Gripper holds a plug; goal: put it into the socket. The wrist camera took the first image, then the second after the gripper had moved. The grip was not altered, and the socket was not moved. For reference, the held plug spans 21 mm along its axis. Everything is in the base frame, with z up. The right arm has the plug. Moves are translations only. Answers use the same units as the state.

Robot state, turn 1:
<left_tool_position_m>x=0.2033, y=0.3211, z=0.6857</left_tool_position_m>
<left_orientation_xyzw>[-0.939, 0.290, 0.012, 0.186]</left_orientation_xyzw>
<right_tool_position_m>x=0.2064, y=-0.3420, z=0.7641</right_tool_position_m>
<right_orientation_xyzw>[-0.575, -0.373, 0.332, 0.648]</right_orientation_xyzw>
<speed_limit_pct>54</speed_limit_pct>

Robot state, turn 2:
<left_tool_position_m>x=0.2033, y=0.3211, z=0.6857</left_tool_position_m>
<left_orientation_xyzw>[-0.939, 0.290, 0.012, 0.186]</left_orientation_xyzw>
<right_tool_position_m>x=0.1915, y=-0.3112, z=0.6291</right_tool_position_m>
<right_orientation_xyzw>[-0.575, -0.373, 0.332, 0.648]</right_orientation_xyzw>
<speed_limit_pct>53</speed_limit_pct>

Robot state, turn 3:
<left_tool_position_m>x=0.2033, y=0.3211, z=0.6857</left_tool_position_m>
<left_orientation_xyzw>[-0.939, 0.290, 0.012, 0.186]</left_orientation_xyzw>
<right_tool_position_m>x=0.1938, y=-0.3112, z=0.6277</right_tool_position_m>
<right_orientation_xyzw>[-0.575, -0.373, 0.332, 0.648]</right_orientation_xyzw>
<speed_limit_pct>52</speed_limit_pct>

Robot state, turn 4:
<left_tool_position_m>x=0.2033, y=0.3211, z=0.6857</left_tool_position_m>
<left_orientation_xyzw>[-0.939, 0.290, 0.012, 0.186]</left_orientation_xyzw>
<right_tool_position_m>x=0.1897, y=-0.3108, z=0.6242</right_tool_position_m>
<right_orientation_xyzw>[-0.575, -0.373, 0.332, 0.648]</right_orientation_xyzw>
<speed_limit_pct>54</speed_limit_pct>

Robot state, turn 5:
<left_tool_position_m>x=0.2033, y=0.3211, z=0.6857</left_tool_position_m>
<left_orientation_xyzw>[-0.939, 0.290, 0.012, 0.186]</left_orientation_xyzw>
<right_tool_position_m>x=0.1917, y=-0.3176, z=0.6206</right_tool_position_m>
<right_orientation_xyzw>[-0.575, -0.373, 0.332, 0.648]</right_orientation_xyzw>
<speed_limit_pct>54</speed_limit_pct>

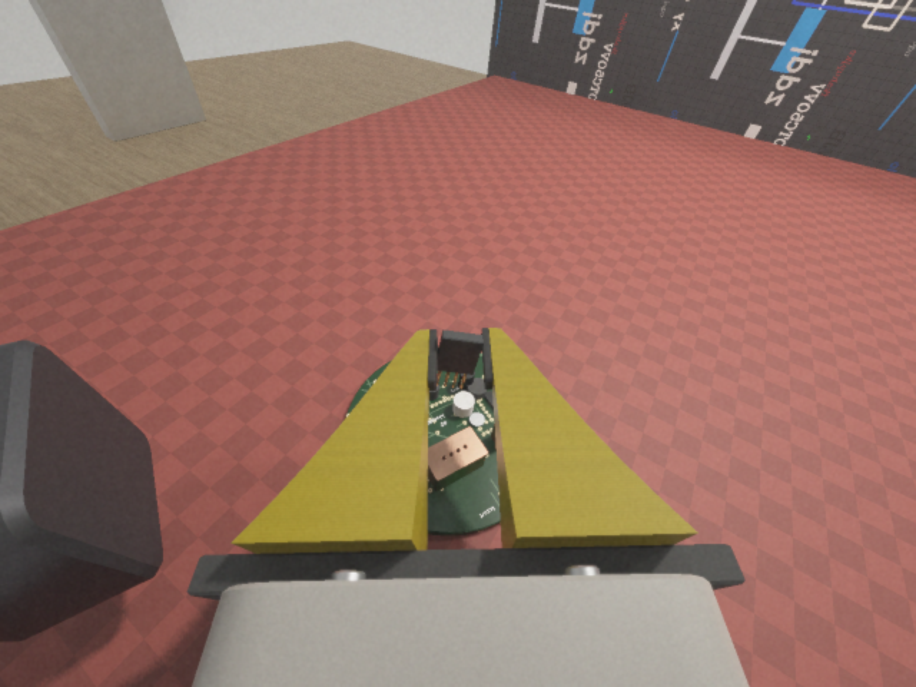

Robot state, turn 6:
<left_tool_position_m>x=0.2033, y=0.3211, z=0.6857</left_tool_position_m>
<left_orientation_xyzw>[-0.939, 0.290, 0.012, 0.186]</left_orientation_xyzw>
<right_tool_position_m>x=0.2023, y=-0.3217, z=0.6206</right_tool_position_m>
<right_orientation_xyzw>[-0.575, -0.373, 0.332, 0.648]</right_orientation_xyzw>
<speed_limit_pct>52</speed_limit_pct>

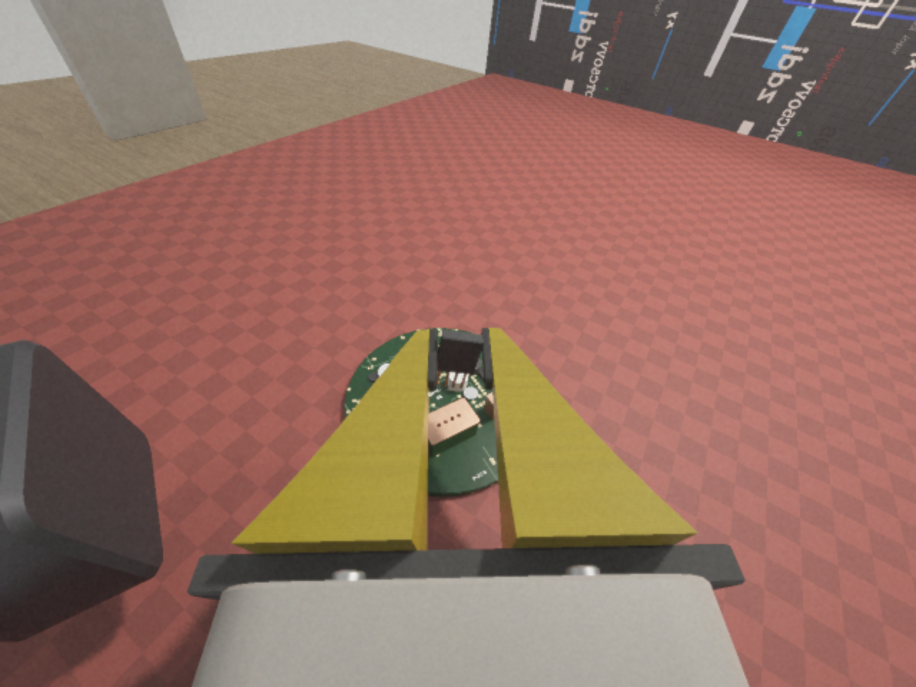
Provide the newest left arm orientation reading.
[-0.939, 0.290, 0.012, 0.186]
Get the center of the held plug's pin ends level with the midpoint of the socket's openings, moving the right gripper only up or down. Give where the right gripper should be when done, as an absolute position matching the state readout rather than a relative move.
x=0.2023, y=-0.3217, z=0.6053
